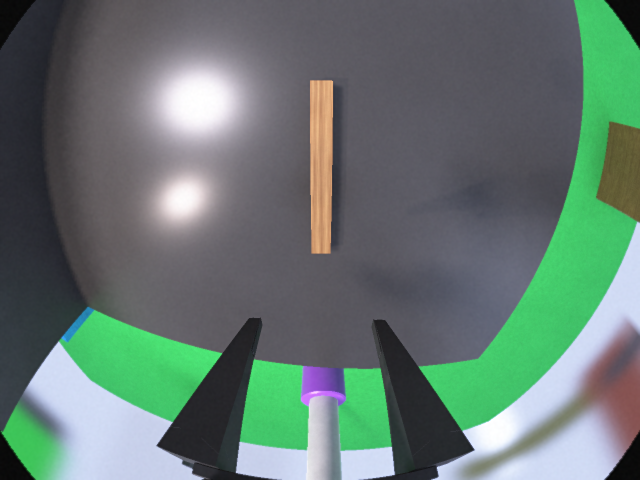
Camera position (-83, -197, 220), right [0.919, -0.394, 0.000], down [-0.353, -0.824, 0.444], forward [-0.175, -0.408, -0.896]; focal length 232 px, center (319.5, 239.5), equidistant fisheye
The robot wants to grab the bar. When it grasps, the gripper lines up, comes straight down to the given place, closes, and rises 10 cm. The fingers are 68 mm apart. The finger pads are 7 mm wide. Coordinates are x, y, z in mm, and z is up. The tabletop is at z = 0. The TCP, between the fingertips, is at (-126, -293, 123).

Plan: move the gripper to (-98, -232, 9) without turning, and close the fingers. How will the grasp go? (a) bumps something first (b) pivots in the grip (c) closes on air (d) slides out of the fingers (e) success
e

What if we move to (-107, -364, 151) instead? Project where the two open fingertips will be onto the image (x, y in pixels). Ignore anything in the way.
(334, 403) and (424, 393)

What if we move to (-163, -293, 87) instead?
(232, 298) and (317, 302)

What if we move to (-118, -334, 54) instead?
(306, 294) and (378, 294)

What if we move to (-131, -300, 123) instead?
(262, 330) and (368, 332)

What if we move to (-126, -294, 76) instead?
(274, 278) and (361, 280)

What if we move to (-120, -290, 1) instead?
(290, 231) and (355, 232)

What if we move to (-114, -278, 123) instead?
(266, 299) and (386, 300)

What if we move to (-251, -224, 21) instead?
(162, 233) and (212, 233)
